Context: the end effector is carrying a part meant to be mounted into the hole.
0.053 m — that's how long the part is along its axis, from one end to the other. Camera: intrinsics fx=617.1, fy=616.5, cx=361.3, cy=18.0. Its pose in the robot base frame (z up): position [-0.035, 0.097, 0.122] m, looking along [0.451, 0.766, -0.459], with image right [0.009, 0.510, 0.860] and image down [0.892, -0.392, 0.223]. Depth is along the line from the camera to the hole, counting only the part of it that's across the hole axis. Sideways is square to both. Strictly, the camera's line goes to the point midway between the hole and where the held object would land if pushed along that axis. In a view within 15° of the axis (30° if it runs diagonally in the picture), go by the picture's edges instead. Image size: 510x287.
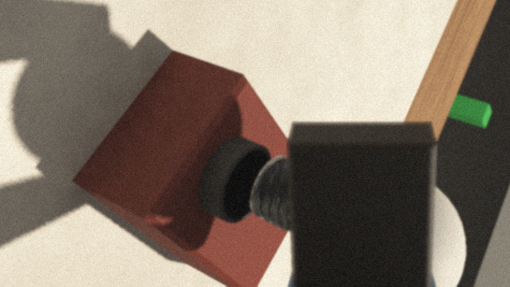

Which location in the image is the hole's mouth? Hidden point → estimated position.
[247, 184]
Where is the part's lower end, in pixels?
[269, 185]
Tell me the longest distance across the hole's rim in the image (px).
75 px
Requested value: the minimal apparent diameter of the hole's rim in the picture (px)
38 px
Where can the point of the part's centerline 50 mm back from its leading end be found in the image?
[445, 268]
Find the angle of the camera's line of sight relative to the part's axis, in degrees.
61°
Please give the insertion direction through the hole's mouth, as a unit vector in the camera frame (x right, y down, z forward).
[-0.86, -0.22, 0.46]
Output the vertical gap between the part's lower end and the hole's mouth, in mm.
3.6 mm
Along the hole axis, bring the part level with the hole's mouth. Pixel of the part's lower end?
[258, 180]
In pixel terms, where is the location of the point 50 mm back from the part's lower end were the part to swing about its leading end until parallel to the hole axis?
[446, 262]
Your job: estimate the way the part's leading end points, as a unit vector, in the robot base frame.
[-0.04, 0.00, -1.00]
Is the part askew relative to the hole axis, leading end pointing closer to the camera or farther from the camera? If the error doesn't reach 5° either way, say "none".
none
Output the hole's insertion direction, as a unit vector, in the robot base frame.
[0.00, 0.00, -1.00]
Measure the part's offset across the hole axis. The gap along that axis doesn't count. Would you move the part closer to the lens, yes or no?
Yes
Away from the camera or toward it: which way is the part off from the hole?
away
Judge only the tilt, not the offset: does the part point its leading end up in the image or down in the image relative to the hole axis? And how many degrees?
Up, 1°
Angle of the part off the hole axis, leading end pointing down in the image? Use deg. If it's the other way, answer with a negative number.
-1
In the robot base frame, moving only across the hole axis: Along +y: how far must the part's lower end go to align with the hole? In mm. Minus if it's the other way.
-4.1
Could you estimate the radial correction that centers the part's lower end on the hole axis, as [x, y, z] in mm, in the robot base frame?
[-1.8, -4.1, 0.0]
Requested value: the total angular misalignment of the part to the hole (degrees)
2°
